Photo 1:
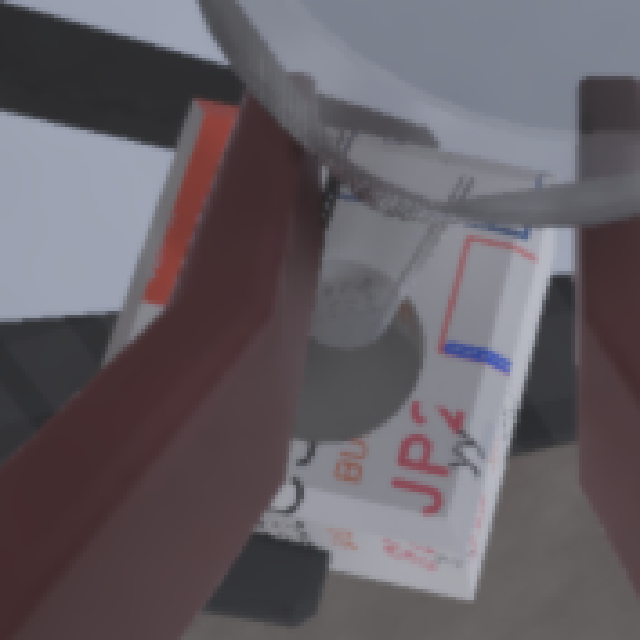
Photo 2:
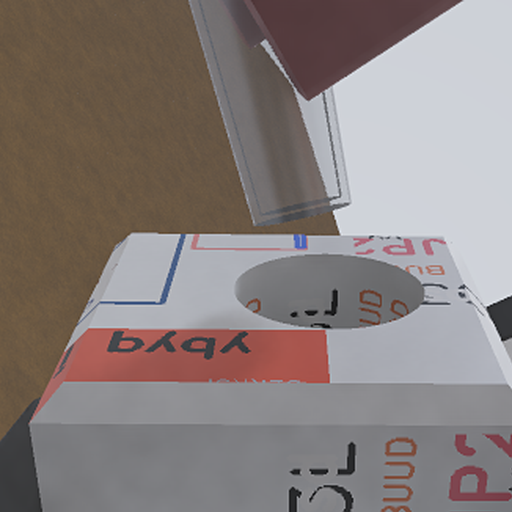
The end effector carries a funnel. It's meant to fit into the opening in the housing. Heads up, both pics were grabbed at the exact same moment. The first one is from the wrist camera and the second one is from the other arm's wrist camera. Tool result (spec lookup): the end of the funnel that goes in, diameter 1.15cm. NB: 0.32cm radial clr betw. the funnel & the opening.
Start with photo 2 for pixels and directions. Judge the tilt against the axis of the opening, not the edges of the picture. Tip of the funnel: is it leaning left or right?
Right.

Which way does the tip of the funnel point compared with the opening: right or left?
Right

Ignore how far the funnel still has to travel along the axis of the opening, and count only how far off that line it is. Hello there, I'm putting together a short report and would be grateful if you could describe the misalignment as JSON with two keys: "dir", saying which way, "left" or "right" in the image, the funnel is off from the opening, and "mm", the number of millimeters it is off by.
{"dir": "left", "mm": 2.6}

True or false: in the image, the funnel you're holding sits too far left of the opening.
True

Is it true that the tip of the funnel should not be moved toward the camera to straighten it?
Yes

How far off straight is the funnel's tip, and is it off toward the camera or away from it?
14°, toward the camera

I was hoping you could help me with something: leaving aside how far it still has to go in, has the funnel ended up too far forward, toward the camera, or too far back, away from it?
back

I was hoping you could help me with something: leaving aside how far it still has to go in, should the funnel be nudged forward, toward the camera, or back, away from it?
forward
